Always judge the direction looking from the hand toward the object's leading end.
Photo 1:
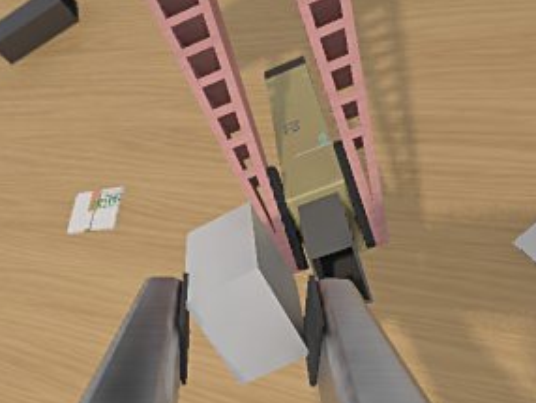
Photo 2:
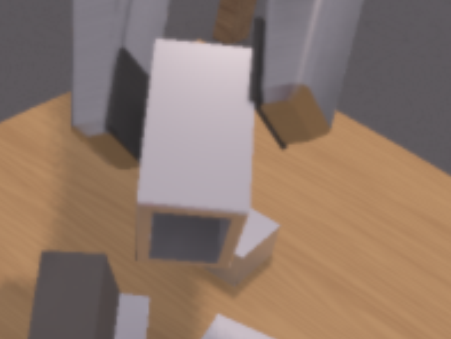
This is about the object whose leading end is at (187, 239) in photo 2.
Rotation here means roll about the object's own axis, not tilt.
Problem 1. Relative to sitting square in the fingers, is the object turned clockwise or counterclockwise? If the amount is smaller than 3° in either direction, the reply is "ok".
Counterclockwise

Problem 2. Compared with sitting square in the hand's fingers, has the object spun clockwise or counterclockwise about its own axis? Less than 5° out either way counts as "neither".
Counterclockwise

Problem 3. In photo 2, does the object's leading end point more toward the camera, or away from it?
Toward
